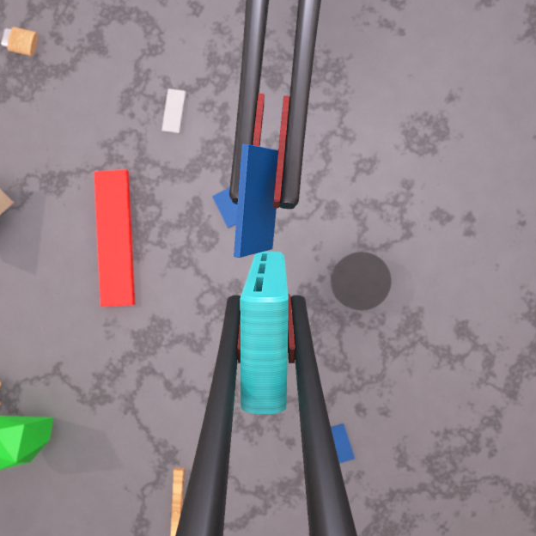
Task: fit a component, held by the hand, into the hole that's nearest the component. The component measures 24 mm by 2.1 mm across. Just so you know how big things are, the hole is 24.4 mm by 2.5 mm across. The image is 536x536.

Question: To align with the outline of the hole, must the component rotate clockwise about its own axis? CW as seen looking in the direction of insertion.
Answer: No
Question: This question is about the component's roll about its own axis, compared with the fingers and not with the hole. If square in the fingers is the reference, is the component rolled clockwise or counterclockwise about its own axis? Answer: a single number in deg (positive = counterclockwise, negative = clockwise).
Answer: -23
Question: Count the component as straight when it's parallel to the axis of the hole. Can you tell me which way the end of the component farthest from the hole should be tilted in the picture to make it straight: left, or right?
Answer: Left
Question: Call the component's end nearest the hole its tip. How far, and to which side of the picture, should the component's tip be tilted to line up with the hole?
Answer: 5° to the right
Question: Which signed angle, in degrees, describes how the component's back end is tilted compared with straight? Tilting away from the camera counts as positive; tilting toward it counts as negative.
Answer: -2°
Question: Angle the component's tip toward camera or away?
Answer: toward
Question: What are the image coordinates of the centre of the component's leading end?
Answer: (254, 252)
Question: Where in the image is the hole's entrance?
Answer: (258, 283)
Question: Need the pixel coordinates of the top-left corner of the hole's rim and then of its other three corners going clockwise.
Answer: (256, 276), (263, 277), (261, 291), (253, 291)
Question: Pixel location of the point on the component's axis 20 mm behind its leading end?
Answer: (259, 188)
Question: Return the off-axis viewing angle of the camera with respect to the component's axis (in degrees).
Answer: 81
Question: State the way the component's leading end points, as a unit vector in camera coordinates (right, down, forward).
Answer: [-0.09, 0.97, 0.22]
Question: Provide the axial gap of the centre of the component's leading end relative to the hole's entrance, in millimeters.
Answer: 9.6
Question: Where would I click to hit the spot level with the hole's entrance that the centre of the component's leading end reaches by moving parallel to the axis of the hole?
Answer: (254, 283)
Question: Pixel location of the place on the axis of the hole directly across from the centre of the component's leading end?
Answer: (259, 253)
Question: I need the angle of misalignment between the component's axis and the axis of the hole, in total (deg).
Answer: 5
